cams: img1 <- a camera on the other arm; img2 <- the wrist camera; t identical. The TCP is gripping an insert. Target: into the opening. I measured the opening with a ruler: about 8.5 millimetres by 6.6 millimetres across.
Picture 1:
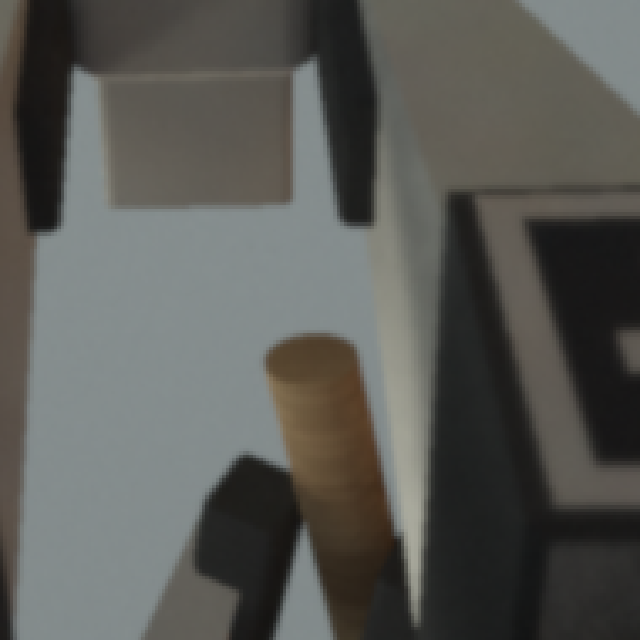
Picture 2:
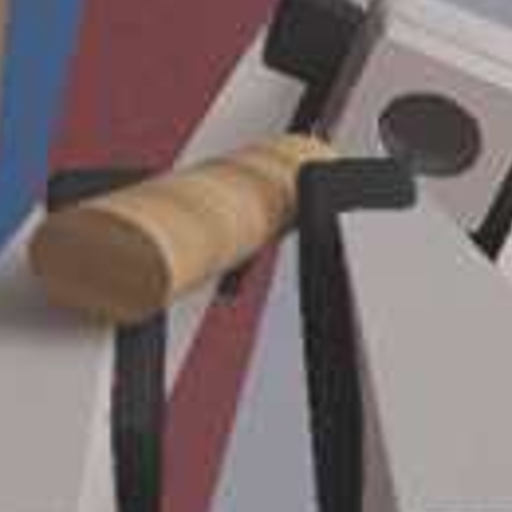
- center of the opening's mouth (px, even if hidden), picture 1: [197, 161]
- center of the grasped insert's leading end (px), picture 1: [310, 358]
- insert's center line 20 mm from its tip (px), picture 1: [349, 523]
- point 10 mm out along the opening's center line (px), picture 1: [201, 265]
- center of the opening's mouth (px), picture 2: [428, 135]
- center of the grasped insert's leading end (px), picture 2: [299, 175]
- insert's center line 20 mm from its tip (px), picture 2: [231, 205]
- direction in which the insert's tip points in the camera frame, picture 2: [0.34, -0.16, 0.93]
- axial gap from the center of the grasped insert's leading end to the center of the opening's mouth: 17.2 mm
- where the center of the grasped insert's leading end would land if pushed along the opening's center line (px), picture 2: [316, 128]
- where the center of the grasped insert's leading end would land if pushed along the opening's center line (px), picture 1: [311, 181]

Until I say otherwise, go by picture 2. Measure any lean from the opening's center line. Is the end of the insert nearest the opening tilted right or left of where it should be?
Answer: right

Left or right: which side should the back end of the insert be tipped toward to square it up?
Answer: Right

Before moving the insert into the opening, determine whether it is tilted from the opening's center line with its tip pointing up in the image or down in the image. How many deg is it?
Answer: 6.6° down

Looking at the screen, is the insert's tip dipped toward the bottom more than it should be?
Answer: Yes

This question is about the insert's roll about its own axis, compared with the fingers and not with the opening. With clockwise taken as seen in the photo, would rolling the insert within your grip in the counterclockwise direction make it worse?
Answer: No

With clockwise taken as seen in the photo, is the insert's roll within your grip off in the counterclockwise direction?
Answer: No

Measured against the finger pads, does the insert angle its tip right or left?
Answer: right

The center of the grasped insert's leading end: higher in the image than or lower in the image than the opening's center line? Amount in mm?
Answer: 0.2 mm higher

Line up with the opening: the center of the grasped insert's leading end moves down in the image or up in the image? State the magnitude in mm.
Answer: 0.2 mm down

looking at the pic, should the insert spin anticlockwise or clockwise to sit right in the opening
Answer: clockwise

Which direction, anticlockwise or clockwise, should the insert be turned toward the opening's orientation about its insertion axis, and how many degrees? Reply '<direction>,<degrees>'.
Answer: clockwise,6.4
